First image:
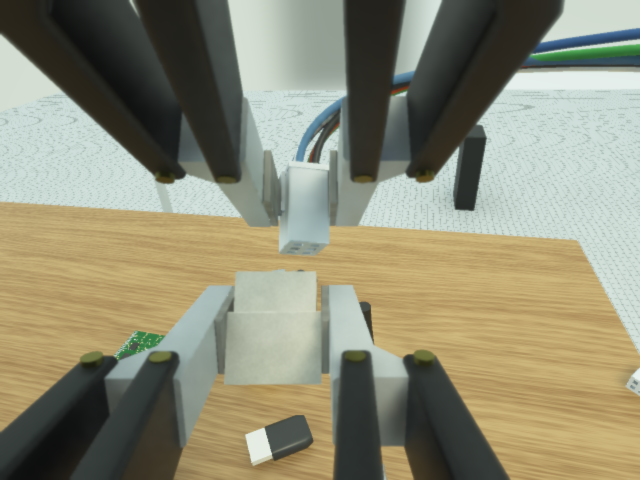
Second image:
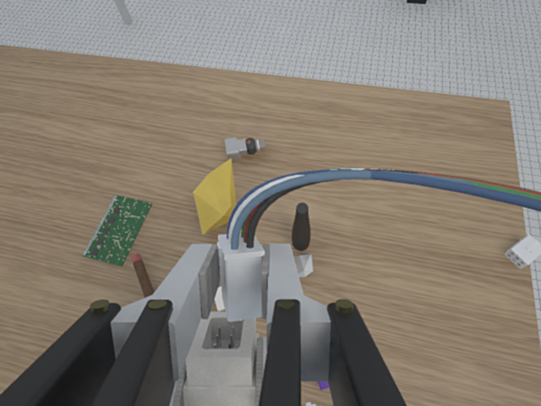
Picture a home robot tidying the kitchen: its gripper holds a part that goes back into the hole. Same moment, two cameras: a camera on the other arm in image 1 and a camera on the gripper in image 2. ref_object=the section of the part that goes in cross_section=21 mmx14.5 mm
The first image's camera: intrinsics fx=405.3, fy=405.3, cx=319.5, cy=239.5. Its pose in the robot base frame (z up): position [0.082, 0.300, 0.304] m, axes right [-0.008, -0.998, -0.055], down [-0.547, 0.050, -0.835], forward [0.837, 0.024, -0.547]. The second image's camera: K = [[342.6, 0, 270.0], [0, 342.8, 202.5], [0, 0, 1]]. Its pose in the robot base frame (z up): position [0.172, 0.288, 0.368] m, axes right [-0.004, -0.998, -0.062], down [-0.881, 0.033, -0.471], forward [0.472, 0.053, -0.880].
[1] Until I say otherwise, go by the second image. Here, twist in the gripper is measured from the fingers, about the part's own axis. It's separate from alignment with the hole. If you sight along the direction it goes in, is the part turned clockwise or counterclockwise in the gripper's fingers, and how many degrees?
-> Counterclockwise, 14.9 degrees
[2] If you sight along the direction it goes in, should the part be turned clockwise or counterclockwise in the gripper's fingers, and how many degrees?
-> Clockwise, 14.9 degrees
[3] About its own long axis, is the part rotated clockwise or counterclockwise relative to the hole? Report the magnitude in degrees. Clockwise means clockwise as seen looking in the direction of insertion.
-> Counterclockwise, 14.9°
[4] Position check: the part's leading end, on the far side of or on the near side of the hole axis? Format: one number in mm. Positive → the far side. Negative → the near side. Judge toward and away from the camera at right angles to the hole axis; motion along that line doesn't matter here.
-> +0.8
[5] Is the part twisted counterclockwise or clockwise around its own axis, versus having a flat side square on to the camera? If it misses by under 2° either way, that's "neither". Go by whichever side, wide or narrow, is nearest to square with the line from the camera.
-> Counterclockwise
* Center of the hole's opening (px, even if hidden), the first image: (280, 279)
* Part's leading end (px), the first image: (303, 249)
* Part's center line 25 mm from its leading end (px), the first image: (303, 183)
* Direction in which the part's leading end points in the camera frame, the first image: [0.01, 0.97, -0.25]
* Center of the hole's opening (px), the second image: (224, 332)
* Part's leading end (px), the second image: (241, 306)
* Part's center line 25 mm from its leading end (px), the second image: (240, 250)
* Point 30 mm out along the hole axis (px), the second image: (221, 266)
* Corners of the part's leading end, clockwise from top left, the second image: (221, 296), (253, 291), (264, 317), (227, 322)
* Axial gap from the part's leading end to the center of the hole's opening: 11.2 mm
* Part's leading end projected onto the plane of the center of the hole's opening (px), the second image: (242, 329)
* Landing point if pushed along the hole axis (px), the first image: (302, 280)
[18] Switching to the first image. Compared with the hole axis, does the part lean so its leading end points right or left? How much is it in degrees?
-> 0.0°
